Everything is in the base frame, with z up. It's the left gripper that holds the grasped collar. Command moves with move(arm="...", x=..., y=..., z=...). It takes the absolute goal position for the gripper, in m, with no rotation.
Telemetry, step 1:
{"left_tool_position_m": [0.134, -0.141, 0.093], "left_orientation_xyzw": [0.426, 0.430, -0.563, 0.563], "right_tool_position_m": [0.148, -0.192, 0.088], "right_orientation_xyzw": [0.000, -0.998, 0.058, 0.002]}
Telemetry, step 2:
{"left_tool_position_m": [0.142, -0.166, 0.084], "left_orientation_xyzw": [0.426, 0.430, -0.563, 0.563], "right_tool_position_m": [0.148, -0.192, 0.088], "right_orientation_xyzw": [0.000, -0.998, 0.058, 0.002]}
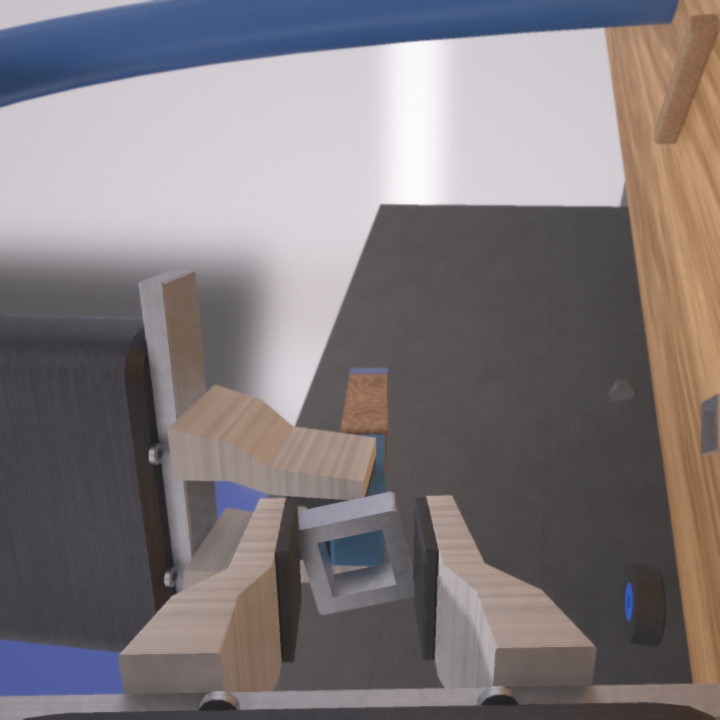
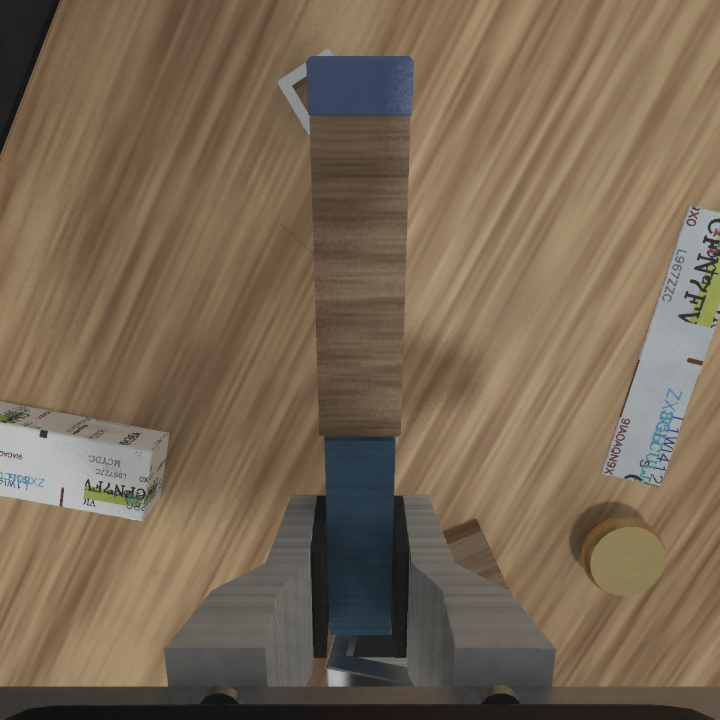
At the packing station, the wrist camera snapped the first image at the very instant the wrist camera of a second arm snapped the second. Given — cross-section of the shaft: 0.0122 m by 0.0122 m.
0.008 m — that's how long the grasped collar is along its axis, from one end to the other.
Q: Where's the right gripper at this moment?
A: [0.148, -0.192, 0.088]

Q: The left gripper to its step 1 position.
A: move(arm="left", x=0.134, y=-0.141, z=0.093)

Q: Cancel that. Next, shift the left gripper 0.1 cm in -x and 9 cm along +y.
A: move(arm="left", x=0.141, y=-0.076, z=0.084)
